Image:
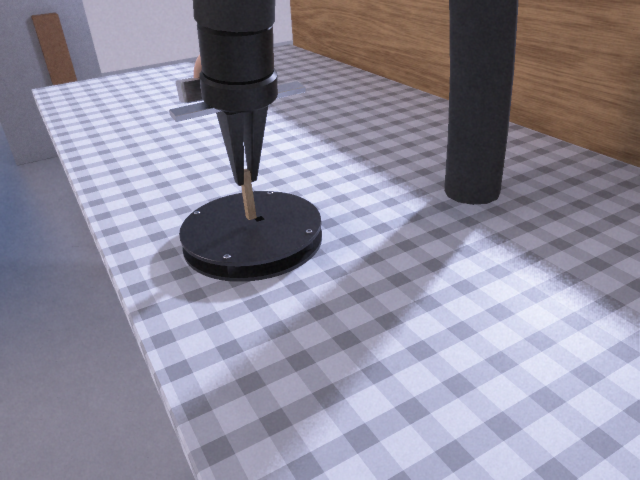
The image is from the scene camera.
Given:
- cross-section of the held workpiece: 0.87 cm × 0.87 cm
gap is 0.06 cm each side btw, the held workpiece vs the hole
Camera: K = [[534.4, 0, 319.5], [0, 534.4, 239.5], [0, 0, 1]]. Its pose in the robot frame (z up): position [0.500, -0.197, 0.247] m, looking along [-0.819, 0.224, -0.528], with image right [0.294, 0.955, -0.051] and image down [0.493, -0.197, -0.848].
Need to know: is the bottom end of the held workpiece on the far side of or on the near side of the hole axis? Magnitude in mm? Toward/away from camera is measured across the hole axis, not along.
Unclear from this view: probably between 14.0 mm to the near side and 4.0 mm to the near side. I'd look again from closer, or from another side.

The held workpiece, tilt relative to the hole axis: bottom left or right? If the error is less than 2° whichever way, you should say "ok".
ok

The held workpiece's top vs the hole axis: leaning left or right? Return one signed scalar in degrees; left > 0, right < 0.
1

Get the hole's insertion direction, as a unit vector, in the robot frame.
[0.00, 0.00, -1.00]

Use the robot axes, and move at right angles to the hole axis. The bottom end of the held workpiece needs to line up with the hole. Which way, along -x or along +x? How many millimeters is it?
Can't tell exactly from this view: somewhere between 16.0 mm -x and 6.0 mm -x. I'd look again from closer, or from another side.

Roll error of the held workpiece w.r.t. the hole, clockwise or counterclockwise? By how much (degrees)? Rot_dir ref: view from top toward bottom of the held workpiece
Unclear from this view: probably between 7° clockwise and 51° counterclockwise. A closer look or another angle would help.

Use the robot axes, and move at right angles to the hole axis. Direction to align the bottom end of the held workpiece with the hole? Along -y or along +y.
+y

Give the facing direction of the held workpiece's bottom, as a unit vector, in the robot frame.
[0.02, 0.01, -1.00]

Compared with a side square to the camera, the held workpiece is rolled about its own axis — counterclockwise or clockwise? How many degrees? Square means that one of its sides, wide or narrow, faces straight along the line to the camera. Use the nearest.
Unclear from this view: probably between 6° counterclockwise and 64° counterclockwise. A closer look or another angle would help.

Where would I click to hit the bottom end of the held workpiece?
[251, 217]

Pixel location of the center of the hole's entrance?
[259, 218]

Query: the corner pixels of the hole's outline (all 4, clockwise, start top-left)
[253, 218], [261, 215], [265, 219], [256, 221]

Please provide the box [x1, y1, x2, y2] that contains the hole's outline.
[253, 215, 265, 221]

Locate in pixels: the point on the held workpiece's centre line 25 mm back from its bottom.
[248, 197]

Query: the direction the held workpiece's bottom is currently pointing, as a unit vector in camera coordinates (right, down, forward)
[0.06, 0.86, 0.51]

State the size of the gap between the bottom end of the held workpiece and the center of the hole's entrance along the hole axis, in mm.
7.8

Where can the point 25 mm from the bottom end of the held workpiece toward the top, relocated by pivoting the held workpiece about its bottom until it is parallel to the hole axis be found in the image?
[248, 197]

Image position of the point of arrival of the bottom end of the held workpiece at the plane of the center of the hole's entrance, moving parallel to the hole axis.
[252, 223]
